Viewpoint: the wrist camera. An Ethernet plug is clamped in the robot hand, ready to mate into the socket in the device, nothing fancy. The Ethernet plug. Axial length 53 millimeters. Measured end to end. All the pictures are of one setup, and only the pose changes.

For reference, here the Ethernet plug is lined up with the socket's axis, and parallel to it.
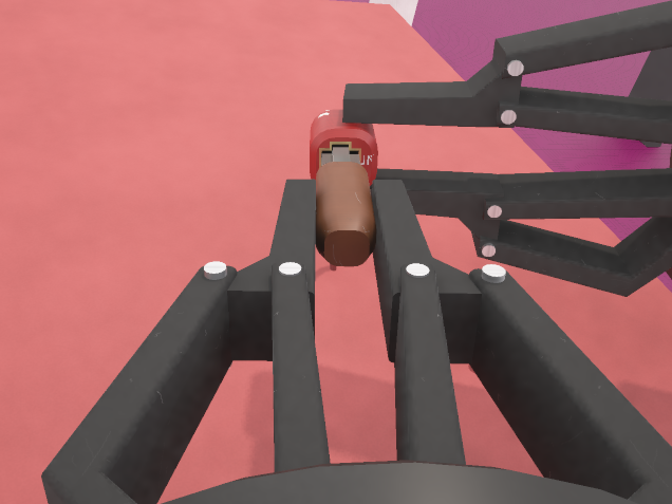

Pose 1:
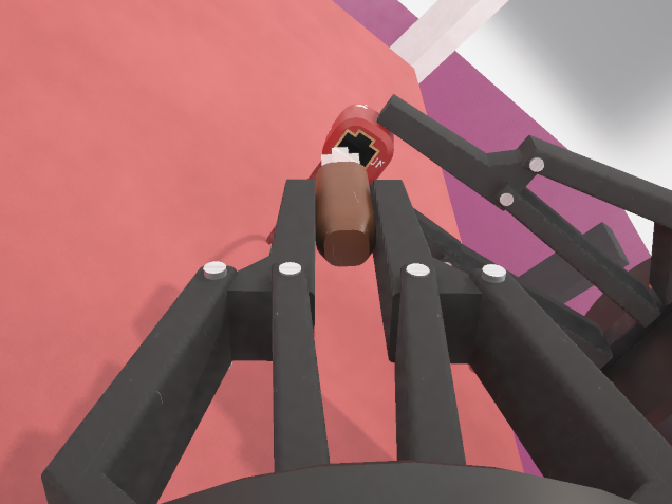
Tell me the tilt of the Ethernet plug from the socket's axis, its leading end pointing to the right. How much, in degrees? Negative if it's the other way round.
-7
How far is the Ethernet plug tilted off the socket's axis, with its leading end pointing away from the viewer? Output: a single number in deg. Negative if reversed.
-3
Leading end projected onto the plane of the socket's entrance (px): (343, 147)
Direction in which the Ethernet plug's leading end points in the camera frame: [0.03, -0.45, 0.89]
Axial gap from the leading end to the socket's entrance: 16.4 mm

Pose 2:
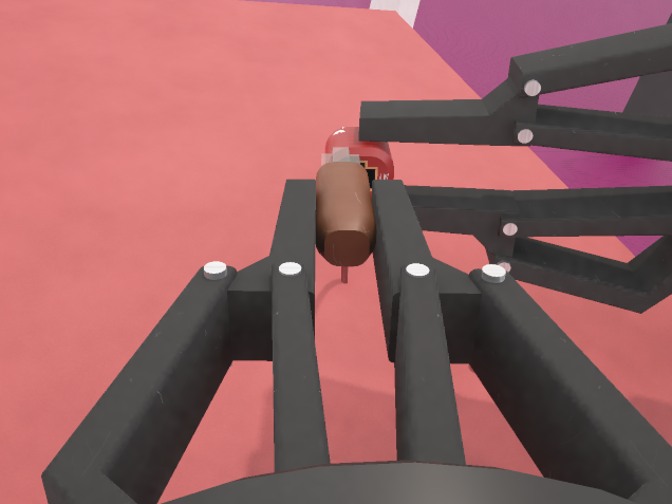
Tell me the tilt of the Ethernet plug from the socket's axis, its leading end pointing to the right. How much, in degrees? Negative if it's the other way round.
0
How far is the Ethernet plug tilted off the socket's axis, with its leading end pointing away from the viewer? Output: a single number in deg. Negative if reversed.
0
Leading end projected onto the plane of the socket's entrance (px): (340, 163)
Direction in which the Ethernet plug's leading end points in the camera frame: [0.03, -0.45, 0.89]
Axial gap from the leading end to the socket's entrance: 0.1 mm
